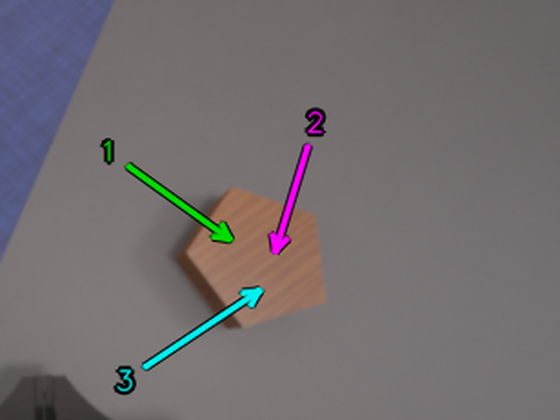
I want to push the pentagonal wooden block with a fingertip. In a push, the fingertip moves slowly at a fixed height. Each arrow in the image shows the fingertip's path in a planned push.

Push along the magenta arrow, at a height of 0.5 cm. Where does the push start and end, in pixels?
From [307, 146] to [275, 250]

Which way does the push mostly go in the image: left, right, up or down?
down

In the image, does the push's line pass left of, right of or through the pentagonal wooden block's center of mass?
Right of it

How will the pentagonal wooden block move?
It slides, and turns clockwise by about 25° (seen from above).
